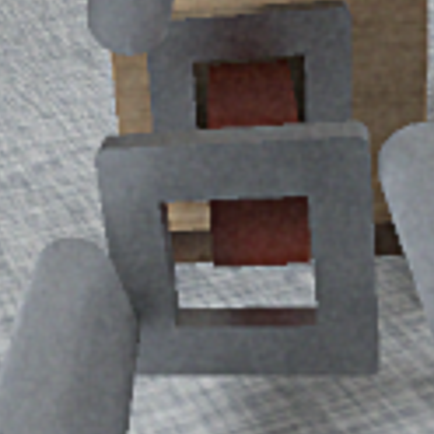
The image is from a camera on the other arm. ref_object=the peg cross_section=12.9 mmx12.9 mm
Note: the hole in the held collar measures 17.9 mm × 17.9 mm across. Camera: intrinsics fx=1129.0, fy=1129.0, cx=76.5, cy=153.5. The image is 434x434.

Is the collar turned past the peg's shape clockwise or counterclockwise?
counterclockwise

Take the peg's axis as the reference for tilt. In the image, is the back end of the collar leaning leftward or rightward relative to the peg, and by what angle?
Leftward, 6°

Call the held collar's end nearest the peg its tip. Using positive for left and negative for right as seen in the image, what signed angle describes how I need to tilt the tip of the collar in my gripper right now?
6°

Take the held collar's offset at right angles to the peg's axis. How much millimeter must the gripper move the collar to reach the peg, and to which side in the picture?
2.4 mm to the right

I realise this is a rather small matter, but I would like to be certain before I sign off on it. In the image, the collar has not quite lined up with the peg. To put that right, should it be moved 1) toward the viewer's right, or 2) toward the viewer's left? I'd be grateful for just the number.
1

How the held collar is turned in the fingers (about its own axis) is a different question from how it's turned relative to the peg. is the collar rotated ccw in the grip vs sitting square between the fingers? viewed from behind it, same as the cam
no
